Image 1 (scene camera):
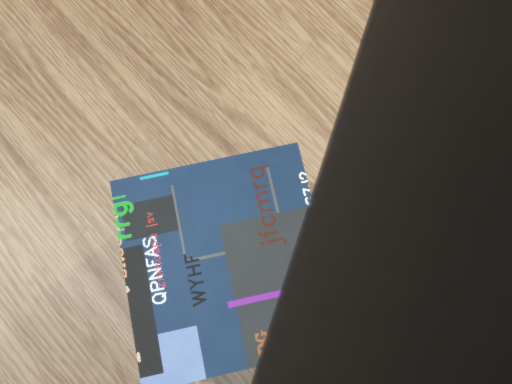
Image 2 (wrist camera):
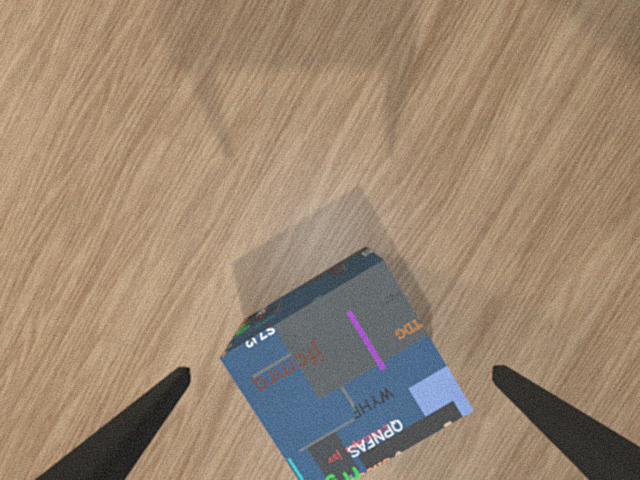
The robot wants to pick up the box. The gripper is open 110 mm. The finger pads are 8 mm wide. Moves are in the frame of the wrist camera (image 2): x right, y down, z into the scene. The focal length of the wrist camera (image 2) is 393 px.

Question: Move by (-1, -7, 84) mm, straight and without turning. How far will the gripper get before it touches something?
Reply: All the way
